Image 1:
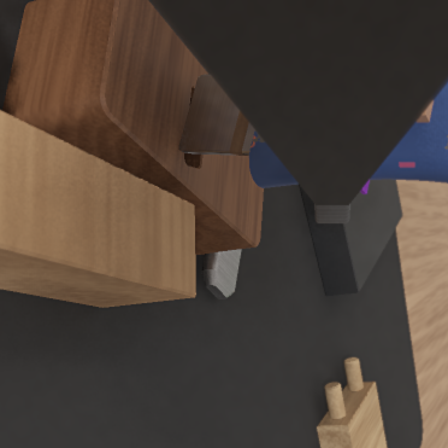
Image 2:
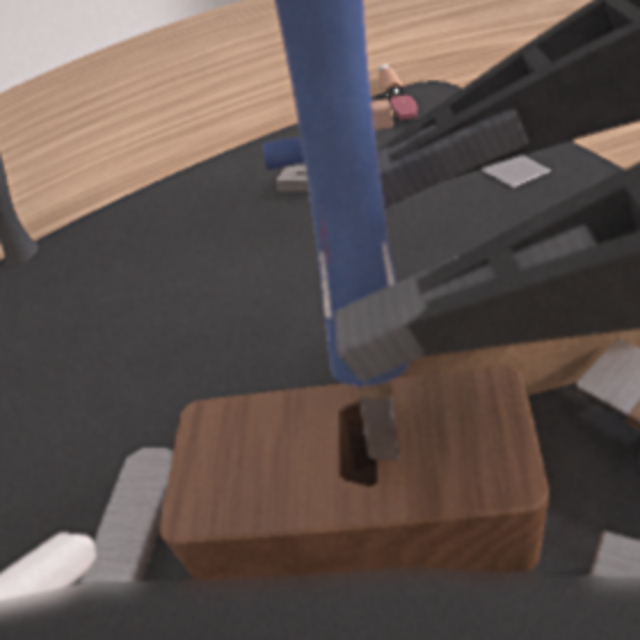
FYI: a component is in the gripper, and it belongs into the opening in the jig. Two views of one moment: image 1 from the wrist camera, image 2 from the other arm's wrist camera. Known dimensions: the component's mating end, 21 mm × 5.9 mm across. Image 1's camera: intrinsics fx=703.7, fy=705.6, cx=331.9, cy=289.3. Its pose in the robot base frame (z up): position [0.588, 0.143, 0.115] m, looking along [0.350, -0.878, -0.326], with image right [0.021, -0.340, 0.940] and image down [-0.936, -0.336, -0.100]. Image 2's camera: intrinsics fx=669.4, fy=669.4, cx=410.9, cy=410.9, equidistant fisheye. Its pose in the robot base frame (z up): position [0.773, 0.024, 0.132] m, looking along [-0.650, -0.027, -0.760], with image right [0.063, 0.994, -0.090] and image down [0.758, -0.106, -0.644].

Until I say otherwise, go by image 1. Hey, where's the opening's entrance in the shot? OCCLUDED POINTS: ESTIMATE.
[196, 130]
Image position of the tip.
[194, 117]
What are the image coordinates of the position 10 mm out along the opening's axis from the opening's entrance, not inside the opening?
[231, 123]
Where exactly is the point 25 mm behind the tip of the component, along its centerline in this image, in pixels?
[282, 118]
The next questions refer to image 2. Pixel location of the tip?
[381, 430]
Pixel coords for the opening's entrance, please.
[358, 440]
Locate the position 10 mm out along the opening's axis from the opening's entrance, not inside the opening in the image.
[350, 408]
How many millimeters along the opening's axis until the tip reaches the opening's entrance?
2.4 mm
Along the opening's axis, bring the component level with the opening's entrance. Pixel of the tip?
[383, 437]
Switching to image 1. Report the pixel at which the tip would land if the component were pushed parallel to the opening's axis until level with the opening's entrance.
[186, 119]
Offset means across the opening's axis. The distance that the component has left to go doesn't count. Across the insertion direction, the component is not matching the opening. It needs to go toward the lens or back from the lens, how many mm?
Back from the lens, 4.0 mm.
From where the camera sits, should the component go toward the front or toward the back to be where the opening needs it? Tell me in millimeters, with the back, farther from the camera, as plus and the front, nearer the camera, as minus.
+4.0 mm
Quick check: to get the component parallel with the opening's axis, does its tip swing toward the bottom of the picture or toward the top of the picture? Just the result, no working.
down
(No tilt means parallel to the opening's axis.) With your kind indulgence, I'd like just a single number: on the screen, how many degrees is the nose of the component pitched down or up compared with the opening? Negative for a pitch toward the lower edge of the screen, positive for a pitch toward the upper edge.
+10°
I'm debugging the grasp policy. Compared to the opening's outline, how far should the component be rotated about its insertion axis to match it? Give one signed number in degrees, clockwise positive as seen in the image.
4°
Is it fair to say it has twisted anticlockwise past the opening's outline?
Yes
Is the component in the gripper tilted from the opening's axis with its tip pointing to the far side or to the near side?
far side
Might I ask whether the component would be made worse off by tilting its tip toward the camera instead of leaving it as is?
No
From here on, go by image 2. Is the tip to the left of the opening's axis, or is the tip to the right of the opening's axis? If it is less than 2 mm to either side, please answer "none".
right
